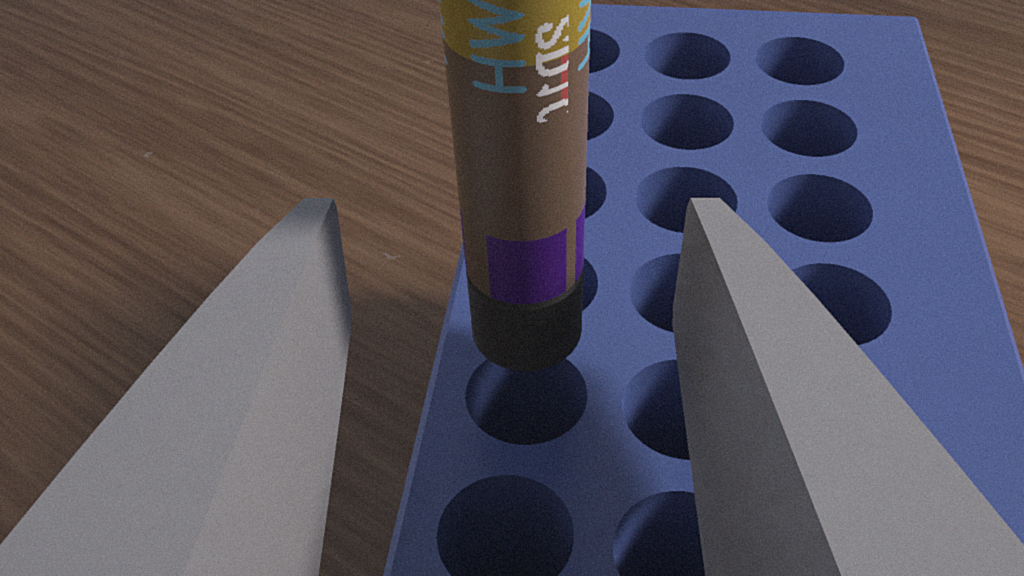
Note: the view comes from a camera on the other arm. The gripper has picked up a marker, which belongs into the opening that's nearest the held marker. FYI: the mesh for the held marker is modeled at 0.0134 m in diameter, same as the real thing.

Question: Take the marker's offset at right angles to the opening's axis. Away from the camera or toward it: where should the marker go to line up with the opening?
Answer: Toward it
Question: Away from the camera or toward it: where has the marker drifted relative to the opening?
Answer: Away from it
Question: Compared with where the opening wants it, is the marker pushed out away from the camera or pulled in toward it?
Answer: Pushed out
